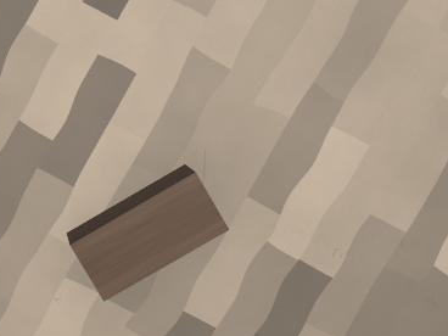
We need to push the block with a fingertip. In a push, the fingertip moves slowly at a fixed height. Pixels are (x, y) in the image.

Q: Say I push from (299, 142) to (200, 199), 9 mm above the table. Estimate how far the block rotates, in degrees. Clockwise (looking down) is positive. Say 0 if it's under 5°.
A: 0
